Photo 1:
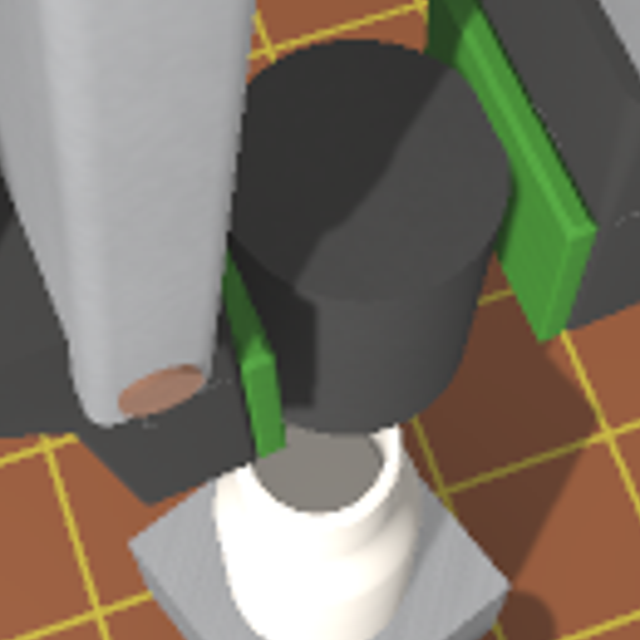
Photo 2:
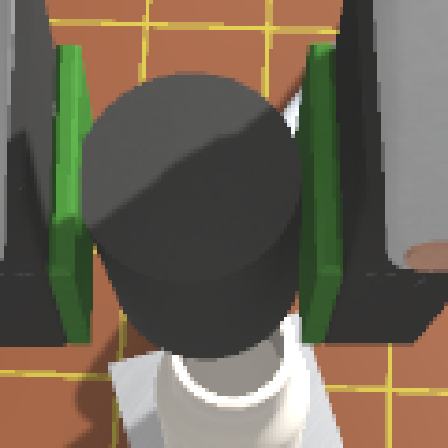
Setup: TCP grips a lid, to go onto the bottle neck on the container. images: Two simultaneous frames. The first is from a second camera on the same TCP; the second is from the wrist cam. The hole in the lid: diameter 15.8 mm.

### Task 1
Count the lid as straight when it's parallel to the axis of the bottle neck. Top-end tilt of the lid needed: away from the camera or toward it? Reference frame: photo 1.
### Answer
The top end needs tilting 2.1° toward the camera.
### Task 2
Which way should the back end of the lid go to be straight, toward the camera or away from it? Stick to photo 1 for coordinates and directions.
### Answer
Toward the camera, by 2.1°.
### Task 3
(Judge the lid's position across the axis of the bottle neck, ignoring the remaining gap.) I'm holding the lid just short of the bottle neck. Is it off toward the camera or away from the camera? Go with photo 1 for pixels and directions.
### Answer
It's off away from the camera.
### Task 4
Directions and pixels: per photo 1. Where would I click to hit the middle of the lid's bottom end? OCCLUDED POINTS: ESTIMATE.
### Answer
[344, 320]
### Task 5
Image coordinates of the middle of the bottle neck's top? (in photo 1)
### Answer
[317, 446]
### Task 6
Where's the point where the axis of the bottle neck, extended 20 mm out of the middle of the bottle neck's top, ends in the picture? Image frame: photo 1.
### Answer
[316, 370]
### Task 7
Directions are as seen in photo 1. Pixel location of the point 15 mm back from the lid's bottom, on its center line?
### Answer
[354, 231]
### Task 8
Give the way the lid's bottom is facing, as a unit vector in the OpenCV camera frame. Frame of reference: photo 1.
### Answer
[-0.06, 0.41, 0.91]
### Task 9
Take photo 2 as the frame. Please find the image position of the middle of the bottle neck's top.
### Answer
[232, 346]
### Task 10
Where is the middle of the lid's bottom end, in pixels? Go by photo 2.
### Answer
[207, 269]
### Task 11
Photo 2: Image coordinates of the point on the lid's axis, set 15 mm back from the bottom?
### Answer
[196, 215]
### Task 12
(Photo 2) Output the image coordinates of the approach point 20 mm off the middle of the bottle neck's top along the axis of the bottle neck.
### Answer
[231, 291]
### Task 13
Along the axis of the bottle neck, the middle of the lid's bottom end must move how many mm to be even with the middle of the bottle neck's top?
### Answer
28 mm
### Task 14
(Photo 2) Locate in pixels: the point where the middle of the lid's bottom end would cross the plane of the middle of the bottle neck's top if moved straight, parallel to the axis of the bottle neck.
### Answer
[211, 349]
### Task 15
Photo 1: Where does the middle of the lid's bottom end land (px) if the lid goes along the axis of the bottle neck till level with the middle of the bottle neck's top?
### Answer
[341, 432]
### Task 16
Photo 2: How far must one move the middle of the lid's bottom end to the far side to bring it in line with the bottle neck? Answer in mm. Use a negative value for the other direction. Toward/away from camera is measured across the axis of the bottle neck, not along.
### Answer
0
